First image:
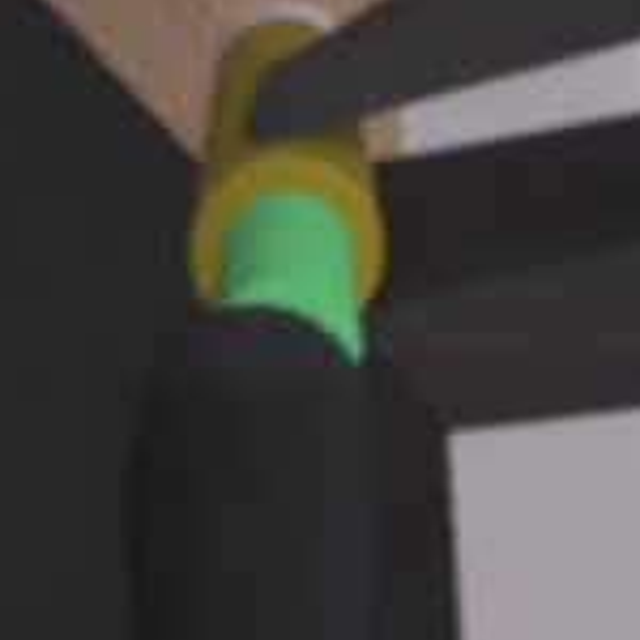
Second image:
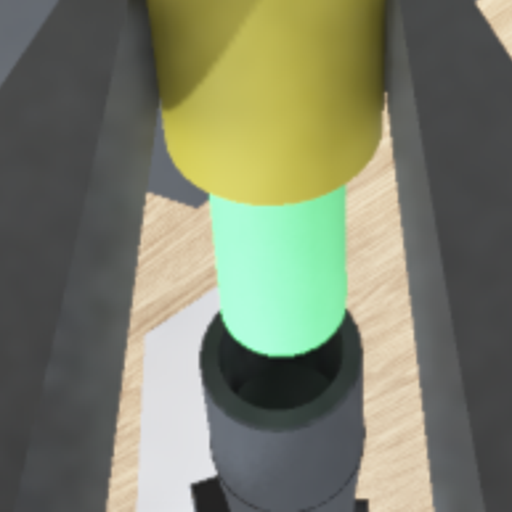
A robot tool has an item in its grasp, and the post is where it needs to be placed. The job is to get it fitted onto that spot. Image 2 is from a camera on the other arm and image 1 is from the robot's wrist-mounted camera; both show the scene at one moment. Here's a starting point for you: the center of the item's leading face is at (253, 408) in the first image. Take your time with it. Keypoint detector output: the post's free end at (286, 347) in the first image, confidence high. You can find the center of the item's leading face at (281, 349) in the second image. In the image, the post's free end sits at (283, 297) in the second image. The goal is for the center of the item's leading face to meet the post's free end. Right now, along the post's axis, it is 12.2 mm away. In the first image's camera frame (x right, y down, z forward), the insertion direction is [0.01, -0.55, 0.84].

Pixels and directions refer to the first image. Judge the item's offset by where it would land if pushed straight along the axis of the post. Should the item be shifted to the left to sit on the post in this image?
No
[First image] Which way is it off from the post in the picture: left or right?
Left
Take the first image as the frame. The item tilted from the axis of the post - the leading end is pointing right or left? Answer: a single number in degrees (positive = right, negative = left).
0
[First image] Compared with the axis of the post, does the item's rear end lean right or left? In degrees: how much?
0°
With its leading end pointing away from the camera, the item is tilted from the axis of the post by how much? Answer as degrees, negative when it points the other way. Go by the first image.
-1
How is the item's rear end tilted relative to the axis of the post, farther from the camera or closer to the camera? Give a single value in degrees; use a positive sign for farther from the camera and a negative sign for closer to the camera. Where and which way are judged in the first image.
1
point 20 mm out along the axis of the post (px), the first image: (287, 450)
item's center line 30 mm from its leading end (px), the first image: (249, 612)
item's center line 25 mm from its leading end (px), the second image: (291, 476)
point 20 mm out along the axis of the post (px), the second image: (289, 413)
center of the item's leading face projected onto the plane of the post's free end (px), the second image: (276, 275)
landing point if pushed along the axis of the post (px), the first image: (255, 348)
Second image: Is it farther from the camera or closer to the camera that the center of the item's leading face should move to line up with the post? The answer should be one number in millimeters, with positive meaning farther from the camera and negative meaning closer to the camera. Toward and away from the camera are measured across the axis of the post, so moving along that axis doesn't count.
-2.6
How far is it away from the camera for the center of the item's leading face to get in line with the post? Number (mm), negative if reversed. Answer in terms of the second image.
-2.6
